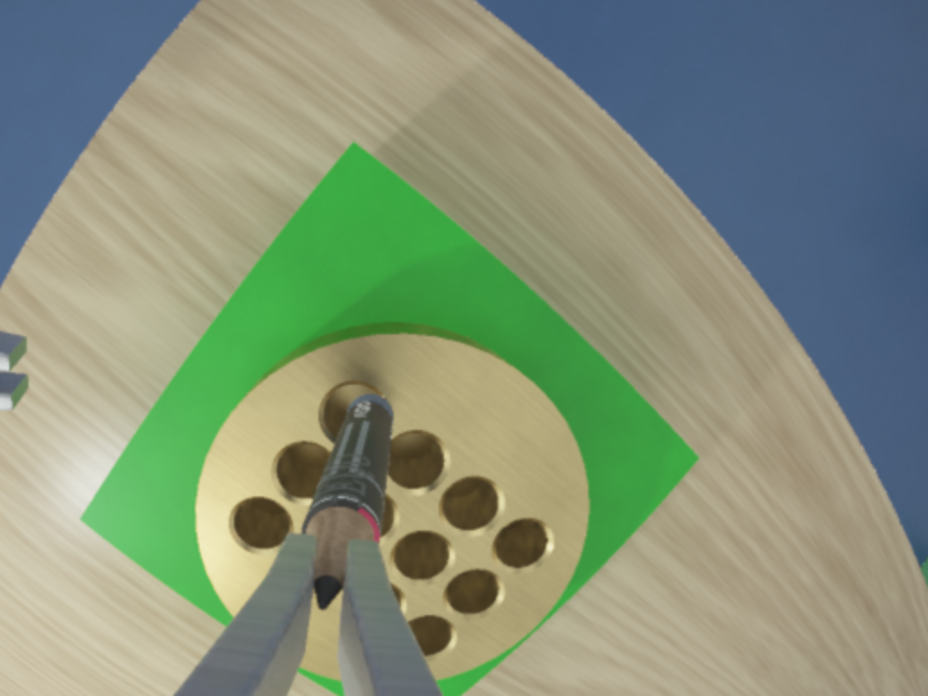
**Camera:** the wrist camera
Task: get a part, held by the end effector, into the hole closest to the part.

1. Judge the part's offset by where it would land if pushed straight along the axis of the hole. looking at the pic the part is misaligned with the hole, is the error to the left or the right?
to the right

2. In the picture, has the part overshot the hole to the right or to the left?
It has overshot to the right.

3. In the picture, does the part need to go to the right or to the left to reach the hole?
It needs to go to the left.

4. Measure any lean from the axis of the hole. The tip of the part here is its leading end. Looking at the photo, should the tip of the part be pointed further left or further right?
It should be pointed further left.

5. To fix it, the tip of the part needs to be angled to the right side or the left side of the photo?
It needs to be angled to the left side.
